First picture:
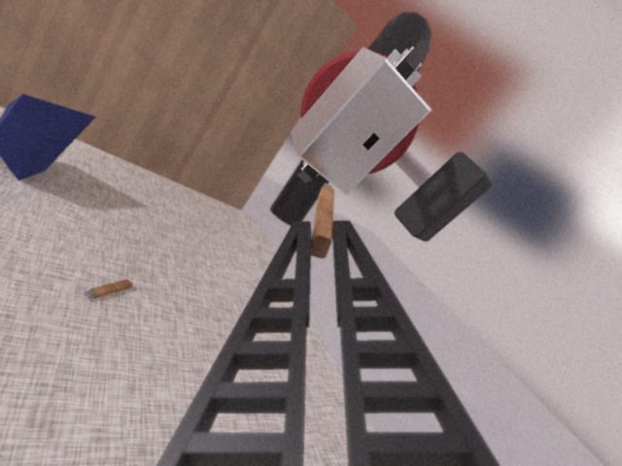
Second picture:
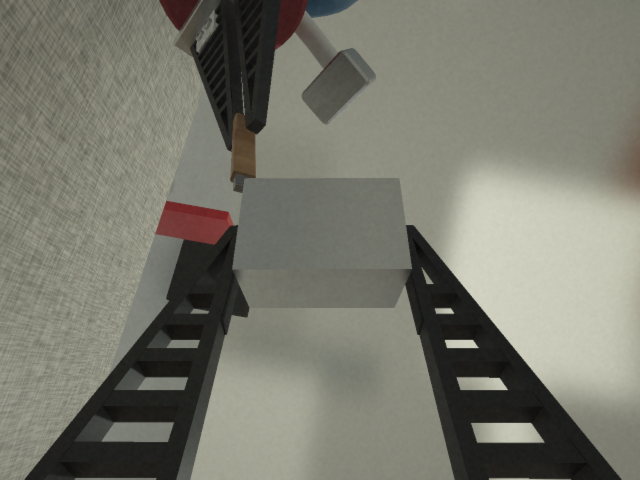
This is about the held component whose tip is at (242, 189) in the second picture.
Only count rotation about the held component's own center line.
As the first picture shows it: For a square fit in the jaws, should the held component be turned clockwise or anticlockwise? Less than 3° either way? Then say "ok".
anticlockwise
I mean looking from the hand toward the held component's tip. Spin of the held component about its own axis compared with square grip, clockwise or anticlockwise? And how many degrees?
18° clockwise
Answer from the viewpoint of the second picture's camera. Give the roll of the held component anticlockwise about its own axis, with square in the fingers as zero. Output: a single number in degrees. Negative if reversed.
18
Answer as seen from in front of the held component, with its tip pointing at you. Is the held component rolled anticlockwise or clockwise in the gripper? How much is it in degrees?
18° anticlockwise
